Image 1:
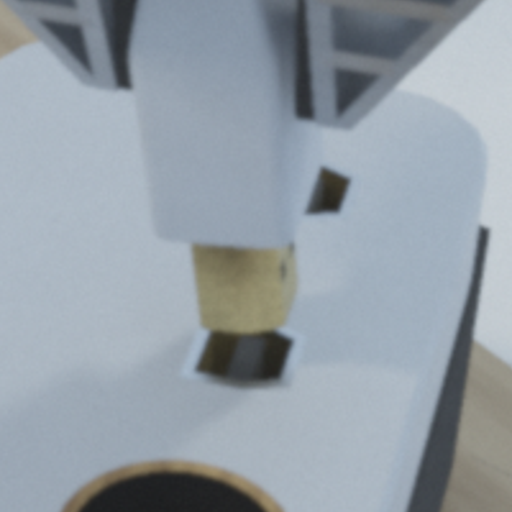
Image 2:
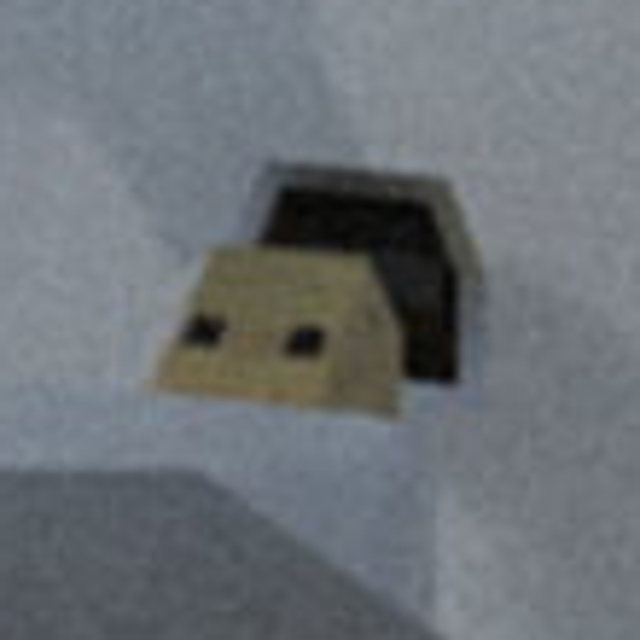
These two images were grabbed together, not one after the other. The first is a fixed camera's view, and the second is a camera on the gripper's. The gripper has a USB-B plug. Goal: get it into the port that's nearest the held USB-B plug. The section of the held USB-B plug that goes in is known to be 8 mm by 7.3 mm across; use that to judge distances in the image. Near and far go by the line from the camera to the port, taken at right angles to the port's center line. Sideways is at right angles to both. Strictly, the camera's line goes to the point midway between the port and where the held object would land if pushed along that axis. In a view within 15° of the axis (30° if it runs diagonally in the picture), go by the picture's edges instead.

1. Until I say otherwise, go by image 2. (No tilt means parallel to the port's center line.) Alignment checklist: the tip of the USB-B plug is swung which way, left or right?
left
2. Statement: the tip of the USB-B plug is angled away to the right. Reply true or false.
false
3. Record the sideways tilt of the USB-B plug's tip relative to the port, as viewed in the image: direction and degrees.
Left, 6°
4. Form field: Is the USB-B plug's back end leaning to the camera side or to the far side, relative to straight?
The back end leans 6° to the far side.
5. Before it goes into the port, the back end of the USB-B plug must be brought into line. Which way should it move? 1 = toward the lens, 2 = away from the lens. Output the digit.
1
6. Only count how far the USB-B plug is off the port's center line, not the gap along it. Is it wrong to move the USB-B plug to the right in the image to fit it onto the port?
No
